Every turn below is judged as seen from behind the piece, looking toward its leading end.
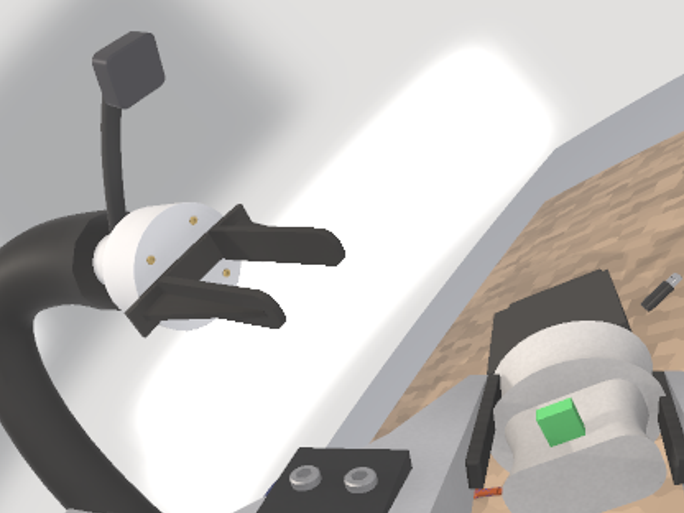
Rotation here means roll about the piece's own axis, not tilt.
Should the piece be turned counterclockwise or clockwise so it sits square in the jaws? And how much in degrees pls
Clockwise, 20.1°

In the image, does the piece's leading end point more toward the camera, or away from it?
Away
